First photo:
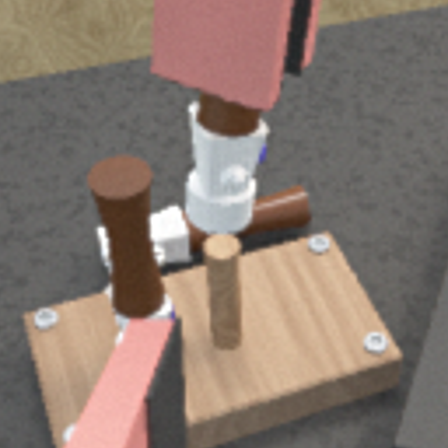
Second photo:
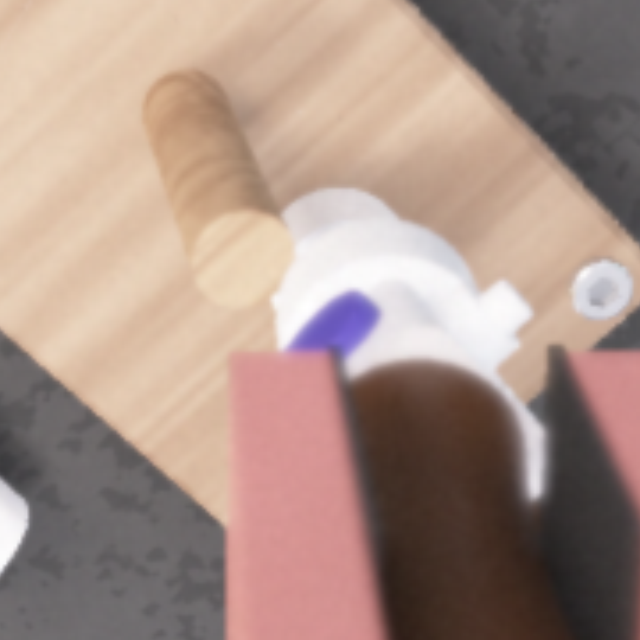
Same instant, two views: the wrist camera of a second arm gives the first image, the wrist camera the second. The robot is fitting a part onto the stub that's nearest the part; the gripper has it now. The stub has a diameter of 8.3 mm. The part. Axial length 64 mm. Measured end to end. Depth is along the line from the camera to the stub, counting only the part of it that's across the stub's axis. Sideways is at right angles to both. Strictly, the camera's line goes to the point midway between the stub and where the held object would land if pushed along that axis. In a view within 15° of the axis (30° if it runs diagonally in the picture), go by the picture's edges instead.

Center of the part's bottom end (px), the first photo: (218, 213)
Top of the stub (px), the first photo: (221, 245)
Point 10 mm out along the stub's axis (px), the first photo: (220, 215)
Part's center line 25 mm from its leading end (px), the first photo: (228, 117)
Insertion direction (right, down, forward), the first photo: [-0.03, 0.70, 0.71]
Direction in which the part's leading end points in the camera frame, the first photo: [-0.15, 0.76, 0.64]
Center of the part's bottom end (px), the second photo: (377, 313)
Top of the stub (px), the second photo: (244, 260)
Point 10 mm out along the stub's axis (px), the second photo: (265, 314)
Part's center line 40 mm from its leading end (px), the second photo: (446, 585)
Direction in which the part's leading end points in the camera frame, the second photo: [0.00, -0.29, 0.96]
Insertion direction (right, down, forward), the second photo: [-0.13, -0.36, 0.92]
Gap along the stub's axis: 18 mm
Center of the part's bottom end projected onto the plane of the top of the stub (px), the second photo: (328, 219)
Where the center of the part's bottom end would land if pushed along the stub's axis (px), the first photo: (221, 268)
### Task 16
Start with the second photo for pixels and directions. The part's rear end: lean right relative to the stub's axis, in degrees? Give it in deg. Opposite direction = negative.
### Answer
-5.0
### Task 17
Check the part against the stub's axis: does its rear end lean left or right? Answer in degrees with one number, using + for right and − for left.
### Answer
-5.0
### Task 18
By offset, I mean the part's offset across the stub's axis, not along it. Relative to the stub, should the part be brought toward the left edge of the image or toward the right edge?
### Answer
It should be brought toward the left edge.
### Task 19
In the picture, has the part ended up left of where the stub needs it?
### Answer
No
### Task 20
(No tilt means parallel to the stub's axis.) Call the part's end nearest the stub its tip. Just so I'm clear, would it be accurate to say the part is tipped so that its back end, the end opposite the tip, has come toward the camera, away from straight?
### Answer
Yes
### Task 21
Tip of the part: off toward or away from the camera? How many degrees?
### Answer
Away, 6.9°
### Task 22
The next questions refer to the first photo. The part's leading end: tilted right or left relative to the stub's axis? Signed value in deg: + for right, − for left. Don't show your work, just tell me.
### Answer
-7.2
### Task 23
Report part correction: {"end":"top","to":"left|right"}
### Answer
{"end":"top","to":"left"}
